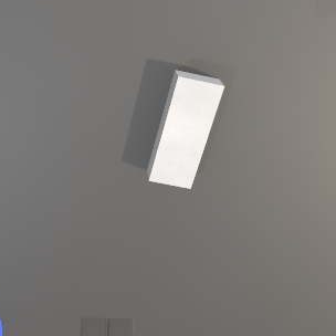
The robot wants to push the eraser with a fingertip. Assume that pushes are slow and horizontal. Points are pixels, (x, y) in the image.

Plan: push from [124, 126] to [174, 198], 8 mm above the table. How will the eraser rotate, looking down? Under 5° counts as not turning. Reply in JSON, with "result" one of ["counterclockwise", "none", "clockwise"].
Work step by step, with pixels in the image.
In the image, it goes mostly down.
The center of mass is at [183, 131].
The push's line passes left of the center of mass.
Pushing down, left of the center of mass, turns it counterclockwise.
Answer: {"result": "counterclockwise"}
